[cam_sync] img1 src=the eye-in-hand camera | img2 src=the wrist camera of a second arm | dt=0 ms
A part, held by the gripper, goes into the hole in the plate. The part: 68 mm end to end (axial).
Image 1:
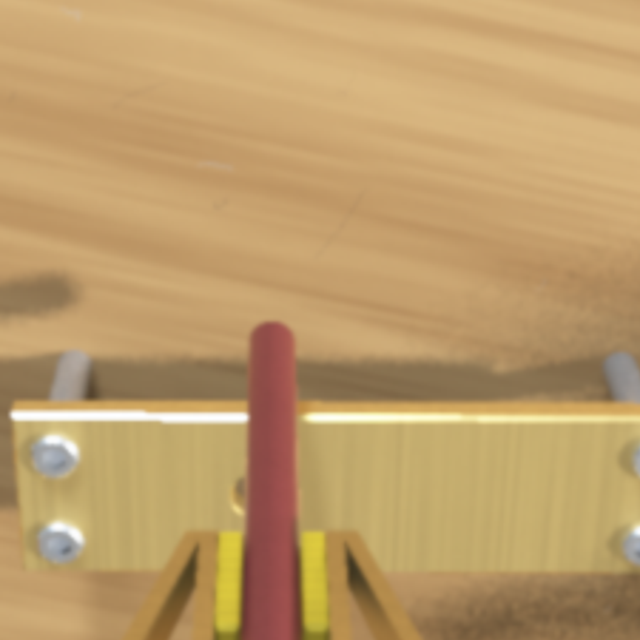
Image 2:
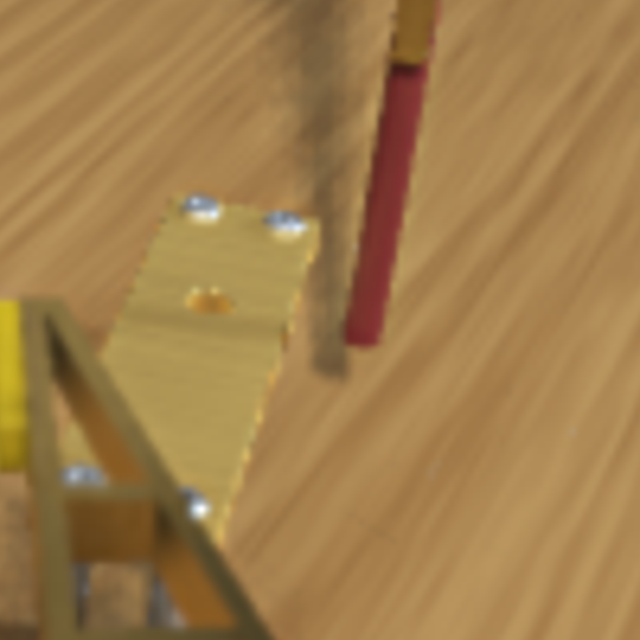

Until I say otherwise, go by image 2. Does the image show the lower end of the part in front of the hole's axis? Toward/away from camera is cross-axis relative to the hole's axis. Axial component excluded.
yes
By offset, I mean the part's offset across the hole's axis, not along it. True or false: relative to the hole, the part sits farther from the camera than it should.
False
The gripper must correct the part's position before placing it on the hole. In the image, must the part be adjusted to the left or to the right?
To the left
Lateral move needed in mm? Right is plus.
-22.7 mm
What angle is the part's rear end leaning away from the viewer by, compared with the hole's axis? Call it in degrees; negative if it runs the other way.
0
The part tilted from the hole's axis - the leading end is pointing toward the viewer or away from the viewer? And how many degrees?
0°
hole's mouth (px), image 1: x=255, y=495
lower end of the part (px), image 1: x=272, y=342
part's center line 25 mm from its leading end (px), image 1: x=271, y=438
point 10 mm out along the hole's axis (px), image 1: x=255, y=536
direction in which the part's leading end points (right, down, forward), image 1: [0.00, -0.45, 0.89]
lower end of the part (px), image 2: x=361, y=338
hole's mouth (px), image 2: x=210, y=302
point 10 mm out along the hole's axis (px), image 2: x=218, y=243
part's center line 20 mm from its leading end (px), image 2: x=382, y=218
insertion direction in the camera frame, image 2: [-0.05, 0.90, 0.43]
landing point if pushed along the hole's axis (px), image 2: x=360, y=339
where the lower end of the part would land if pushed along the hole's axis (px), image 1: x=272, y=341
